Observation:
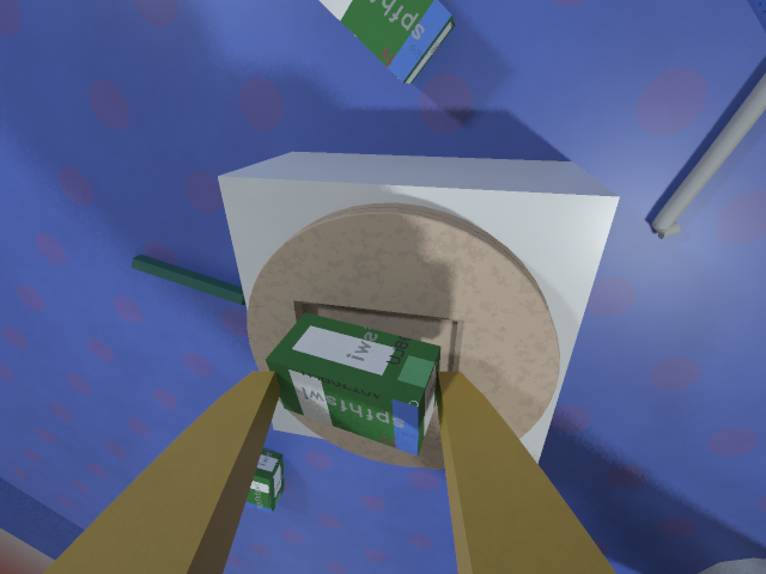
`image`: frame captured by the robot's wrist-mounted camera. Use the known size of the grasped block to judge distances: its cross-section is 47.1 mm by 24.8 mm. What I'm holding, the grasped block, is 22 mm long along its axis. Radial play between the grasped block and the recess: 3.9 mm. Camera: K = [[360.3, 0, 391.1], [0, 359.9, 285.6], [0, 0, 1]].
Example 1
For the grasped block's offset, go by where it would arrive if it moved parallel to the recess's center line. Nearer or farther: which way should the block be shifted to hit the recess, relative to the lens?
Farther

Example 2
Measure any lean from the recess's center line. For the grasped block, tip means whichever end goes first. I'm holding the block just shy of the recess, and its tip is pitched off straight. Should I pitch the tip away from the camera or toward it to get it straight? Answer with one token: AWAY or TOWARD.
AWAY

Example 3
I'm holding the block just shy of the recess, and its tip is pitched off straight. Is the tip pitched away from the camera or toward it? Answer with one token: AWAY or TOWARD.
TOWARD

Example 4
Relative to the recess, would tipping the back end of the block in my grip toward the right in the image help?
Yes

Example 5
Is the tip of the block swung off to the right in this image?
Yes.
